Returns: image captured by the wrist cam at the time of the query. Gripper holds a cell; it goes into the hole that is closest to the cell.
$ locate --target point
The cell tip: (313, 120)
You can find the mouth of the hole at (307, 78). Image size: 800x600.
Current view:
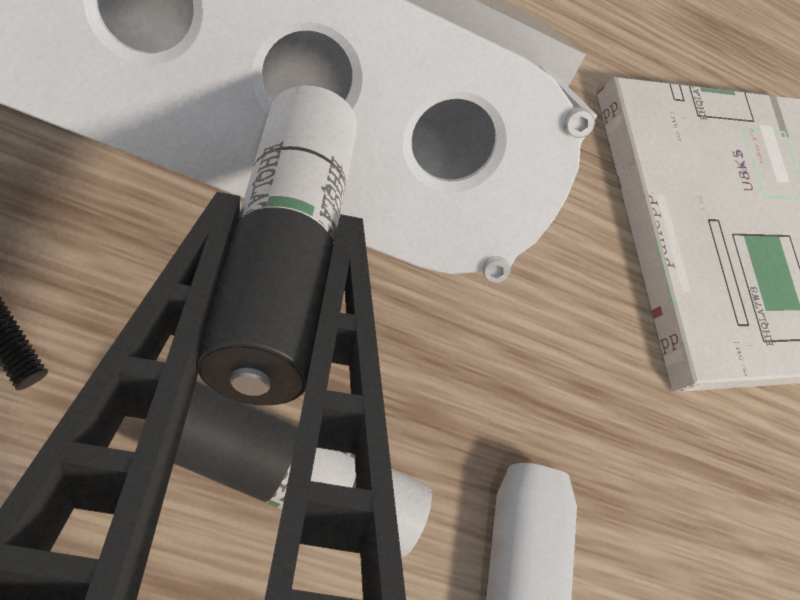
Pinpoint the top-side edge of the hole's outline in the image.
(305, 31)
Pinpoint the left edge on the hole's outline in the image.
(261, 79)
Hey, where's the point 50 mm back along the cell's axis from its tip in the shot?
(251, 377)
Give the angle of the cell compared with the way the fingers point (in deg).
0°
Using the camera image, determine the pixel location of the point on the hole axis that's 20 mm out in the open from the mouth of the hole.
(308, 112)
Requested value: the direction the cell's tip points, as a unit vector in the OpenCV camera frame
[0.10, -0.77, 0.62]
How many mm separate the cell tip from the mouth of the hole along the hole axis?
Hard to tell from nearly end-on: roughly 0 to 15 mm. A side view would settle it.
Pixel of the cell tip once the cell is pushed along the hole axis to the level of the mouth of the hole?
(313, 110)
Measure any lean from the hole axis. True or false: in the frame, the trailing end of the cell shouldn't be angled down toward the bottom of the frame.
True
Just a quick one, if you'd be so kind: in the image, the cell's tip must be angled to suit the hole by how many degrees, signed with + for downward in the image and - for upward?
+23°
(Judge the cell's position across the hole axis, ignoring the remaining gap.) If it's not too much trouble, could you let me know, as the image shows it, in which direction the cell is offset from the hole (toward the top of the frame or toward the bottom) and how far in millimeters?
Toward the bottom of the frame, 5.4 mm
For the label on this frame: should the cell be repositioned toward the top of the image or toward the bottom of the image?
Top
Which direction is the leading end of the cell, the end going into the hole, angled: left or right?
right
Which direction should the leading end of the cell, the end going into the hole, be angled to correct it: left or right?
left
